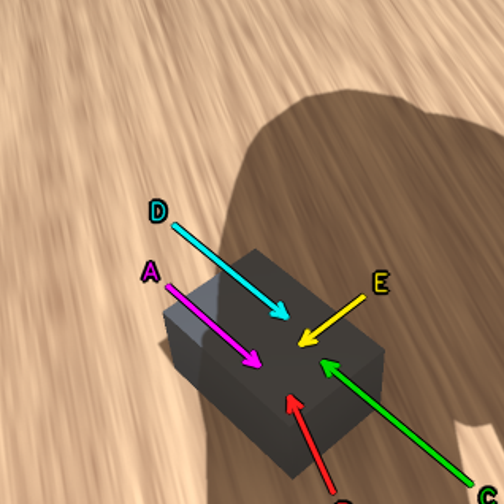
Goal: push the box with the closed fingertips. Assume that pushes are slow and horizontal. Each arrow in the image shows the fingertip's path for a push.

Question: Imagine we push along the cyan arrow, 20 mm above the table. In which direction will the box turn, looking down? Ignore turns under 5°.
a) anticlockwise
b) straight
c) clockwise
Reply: c
